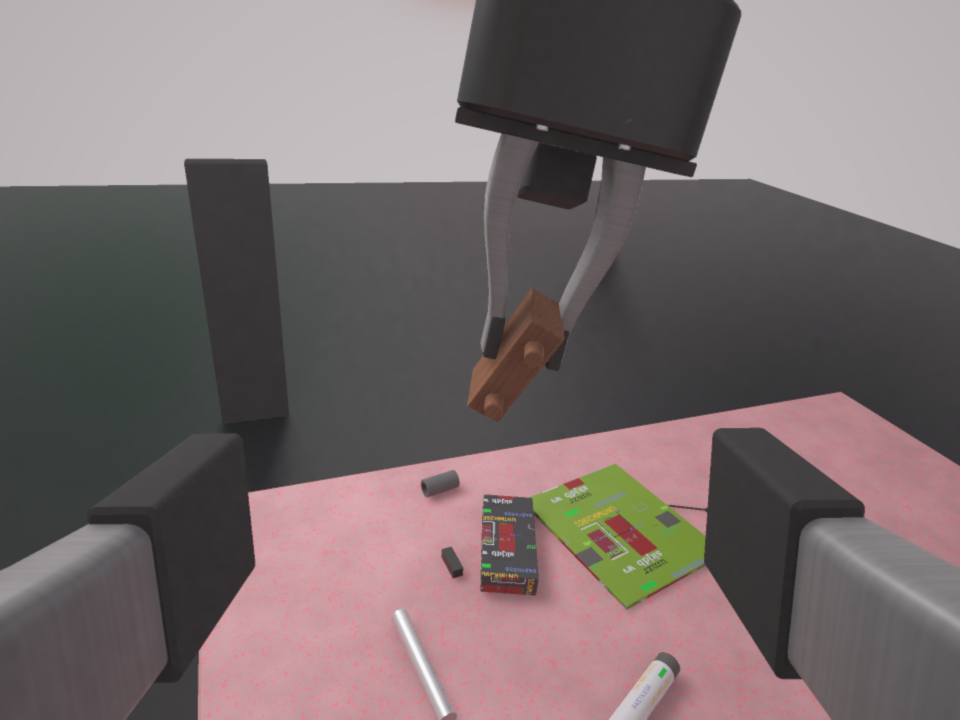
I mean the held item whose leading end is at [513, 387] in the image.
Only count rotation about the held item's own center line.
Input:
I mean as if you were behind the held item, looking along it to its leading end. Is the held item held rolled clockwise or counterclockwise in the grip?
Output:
Counterclockwise

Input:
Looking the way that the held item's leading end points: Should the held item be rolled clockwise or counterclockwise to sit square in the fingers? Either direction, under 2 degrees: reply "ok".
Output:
Clockwise

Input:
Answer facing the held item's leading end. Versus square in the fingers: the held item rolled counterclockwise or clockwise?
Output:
Clockwise

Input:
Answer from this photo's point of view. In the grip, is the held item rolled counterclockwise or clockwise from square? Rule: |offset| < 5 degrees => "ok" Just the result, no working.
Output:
Clockwise
